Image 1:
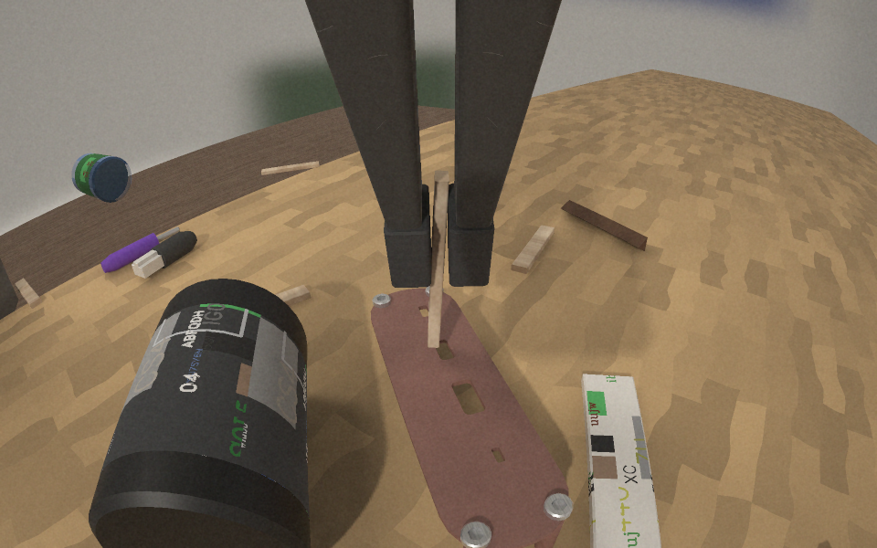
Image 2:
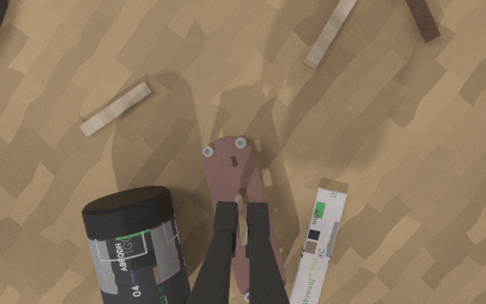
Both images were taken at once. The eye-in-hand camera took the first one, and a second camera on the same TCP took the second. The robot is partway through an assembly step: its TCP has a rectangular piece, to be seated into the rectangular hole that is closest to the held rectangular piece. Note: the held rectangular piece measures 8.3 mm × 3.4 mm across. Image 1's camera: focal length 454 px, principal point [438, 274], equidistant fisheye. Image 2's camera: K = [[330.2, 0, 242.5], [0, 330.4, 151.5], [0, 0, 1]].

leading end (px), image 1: [433, 338]
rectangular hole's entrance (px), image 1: [443, 349]
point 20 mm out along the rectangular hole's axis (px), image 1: [443, 295]
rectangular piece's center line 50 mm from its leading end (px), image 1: [441, 176]
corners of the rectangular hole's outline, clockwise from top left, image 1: [432, 341], [445, 338], [455, 357], [441, 360]
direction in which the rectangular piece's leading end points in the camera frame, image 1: [-0.05, 0.85, 0.52]
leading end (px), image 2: [238, 201]
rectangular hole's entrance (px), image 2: [243, 195]
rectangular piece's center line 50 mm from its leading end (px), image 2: [243, 235]
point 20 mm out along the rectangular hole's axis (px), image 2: [243, 205]
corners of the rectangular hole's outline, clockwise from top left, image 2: [238, 189], [245, 187], [249, 202], [242, 204]
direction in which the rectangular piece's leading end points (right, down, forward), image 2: [-0.06, -0.14, 0.99]
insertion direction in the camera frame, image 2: [0.01, -0.13, 0.99]
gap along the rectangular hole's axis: 6.0 mm
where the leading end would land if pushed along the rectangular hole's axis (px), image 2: [238, 198]
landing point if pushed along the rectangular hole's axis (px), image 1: [433, 353]
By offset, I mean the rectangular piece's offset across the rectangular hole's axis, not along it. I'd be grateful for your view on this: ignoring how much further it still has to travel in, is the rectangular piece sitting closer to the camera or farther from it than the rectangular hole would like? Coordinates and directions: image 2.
farther
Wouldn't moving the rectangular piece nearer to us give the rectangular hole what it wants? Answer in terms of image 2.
Yes
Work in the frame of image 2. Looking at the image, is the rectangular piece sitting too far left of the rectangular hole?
Yes
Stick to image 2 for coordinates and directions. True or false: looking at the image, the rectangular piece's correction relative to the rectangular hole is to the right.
True
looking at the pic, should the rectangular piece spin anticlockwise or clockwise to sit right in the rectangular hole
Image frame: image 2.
anticlockwise
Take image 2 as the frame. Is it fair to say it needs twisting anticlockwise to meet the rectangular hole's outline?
Yes
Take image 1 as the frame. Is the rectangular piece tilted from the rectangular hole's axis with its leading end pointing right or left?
left
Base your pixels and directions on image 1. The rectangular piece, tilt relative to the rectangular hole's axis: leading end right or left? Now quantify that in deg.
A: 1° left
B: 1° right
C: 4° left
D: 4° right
C
